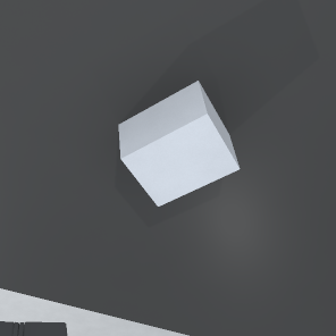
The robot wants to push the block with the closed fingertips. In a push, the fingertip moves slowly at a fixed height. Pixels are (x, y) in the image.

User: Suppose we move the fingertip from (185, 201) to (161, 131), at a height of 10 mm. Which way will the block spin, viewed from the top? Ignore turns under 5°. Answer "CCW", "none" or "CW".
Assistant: CW
